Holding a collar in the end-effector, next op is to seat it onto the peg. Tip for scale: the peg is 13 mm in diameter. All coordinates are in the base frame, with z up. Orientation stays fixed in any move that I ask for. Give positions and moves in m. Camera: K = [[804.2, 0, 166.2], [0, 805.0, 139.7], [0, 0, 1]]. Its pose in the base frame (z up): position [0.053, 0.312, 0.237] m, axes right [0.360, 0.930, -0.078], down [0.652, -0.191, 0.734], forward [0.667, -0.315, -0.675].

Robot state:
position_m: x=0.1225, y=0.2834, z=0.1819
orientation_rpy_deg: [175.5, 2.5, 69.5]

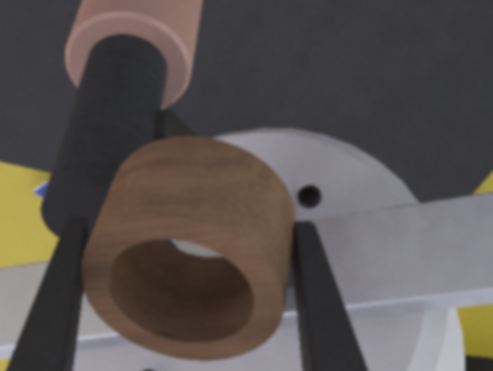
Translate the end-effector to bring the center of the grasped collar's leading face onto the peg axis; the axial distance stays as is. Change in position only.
x=0.0004, y=-0.0159, z=-0.0001
